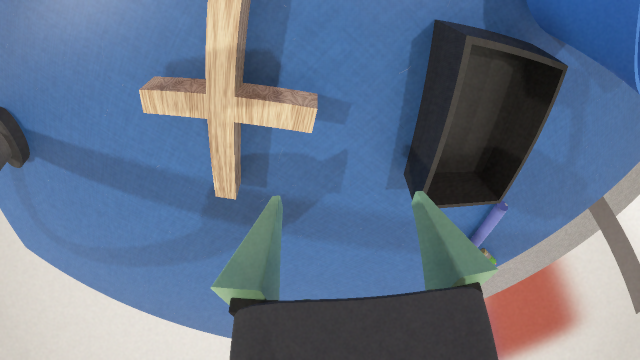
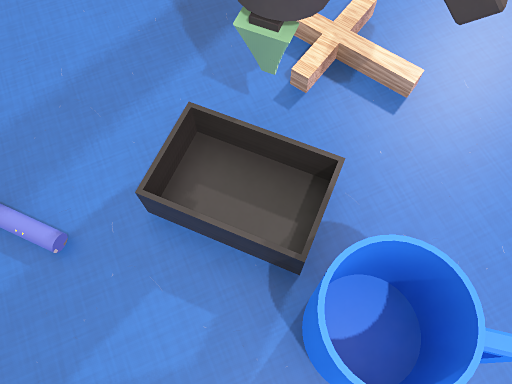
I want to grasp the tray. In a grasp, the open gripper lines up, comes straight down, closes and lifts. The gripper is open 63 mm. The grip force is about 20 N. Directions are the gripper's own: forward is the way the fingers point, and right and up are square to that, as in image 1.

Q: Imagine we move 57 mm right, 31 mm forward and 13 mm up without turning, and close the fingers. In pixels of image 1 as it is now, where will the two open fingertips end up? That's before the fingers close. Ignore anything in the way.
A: (393, 137) and (488, 139)

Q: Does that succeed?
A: No.

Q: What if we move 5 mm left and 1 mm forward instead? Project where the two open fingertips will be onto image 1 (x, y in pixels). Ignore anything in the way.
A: (272, 200) and (403, 195)

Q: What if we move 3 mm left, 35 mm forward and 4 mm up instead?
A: (281, 148) and (393, 145)
